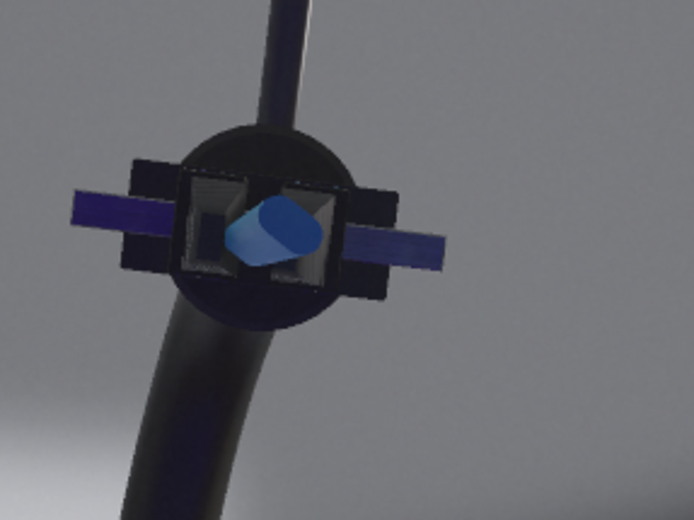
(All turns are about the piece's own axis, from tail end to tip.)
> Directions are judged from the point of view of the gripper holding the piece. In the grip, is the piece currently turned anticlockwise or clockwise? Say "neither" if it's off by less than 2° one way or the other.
anticlockwise
